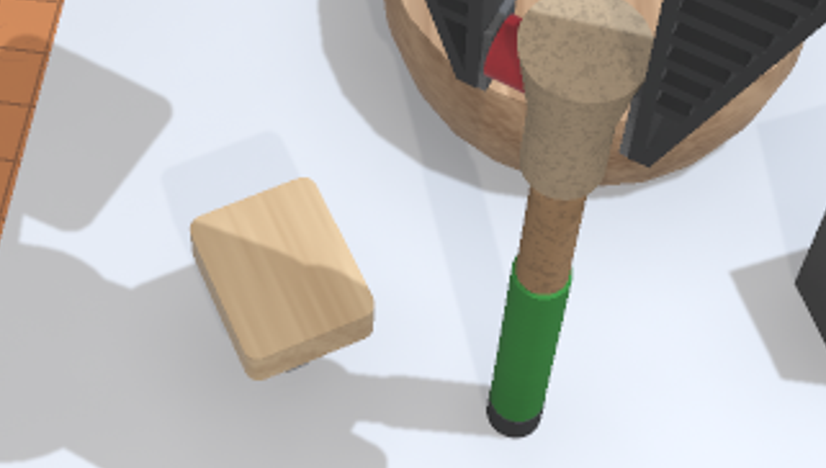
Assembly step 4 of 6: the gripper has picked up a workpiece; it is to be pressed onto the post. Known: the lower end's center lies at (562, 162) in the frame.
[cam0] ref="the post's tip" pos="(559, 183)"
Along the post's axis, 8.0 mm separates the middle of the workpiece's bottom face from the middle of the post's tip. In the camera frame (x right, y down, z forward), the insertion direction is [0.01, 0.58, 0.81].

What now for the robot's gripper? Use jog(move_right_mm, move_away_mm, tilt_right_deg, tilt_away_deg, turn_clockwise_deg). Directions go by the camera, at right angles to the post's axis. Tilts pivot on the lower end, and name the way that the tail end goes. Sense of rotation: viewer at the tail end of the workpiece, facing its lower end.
jog(0.3, -0.2, 0, 0, 0)
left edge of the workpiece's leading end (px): (519, 153)
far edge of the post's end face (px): (564, 158)
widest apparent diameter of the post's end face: 58 px
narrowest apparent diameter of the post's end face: 50 px
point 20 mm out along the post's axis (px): (569, 134)
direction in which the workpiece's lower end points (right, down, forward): [0.01, 0.58, 0.81]
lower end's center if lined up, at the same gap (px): (563, 164)
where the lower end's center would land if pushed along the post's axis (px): (558, 181)
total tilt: 0°
